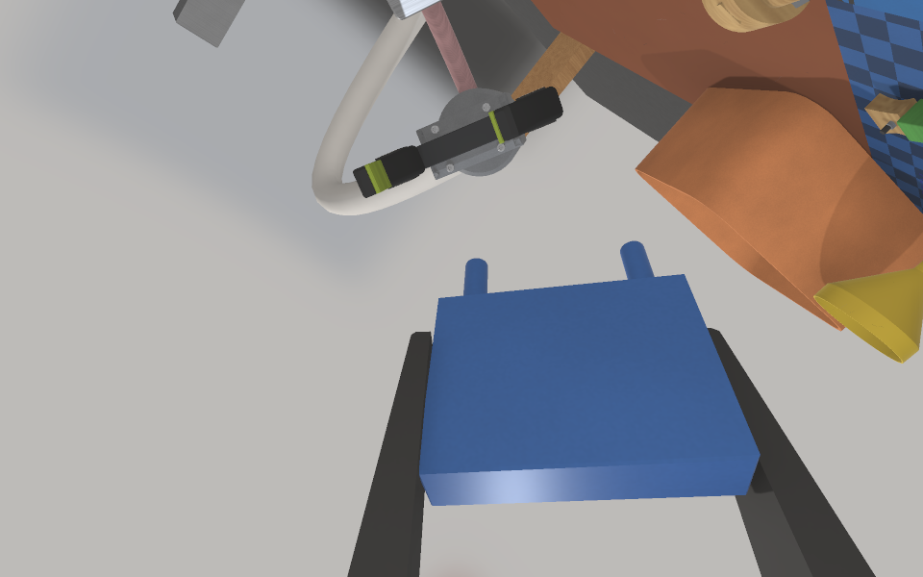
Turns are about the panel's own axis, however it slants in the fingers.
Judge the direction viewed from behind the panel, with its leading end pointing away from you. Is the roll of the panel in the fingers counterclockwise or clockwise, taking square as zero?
counterclockwise
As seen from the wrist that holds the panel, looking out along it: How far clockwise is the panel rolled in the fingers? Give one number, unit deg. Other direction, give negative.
-8
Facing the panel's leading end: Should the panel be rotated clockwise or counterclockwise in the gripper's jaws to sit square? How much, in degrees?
counterclockwise, 8°
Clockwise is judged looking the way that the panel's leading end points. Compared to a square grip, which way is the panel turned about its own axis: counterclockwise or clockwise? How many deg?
counterclockwise, 8°
